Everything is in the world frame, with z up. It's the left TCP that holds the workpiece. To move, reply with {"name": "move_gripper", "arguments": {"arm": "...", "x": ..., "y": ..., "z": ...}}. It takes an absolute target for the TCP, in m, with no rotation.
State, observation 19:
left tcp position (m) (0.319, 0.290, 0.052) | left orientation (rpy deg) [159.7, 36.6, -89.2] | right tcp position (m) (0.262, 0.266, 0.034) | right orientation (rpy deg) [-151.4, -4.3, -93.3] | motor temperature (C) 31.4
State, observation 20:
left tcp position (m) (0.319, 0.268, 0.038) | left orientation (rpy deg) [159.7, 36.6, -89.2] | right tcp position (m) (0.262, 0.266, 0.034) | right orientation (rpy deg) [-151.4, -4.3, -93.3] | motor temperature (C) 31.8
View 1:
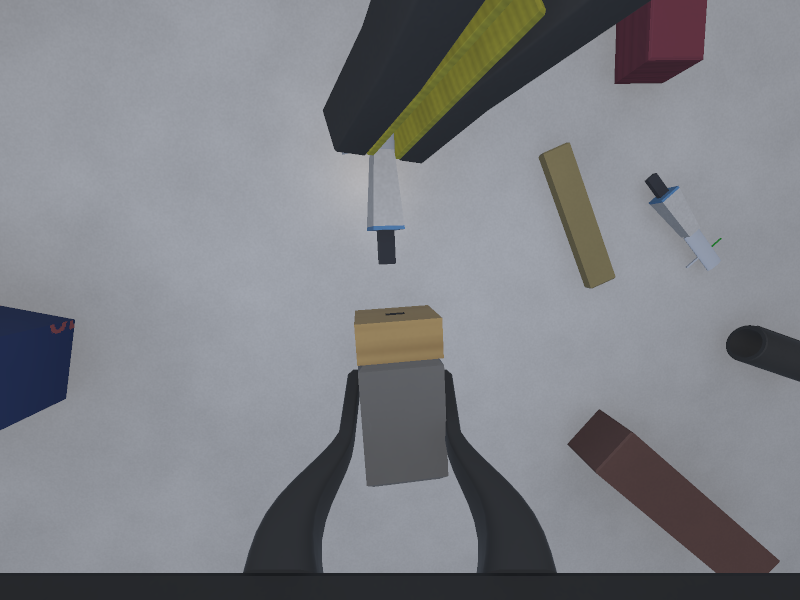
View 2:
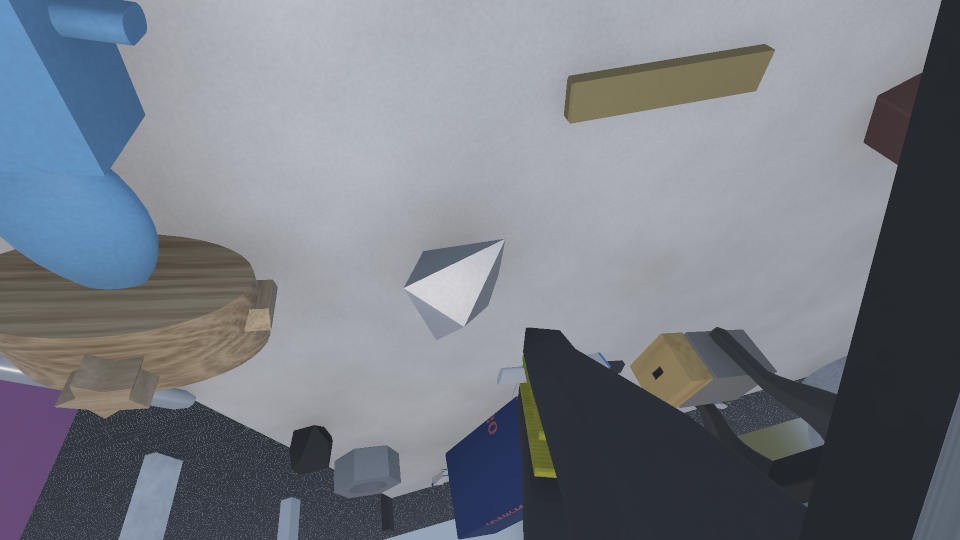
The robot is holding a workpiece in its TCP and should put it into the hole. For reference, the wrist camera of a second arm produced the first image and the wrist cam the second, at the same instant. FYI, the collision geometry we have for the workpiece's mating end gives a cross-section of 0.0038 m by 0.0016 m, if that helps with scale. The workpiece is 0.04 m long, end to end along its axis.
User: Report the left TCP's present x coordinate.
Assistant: 0.319 m
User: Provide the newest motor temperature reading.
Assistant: 31.8 C
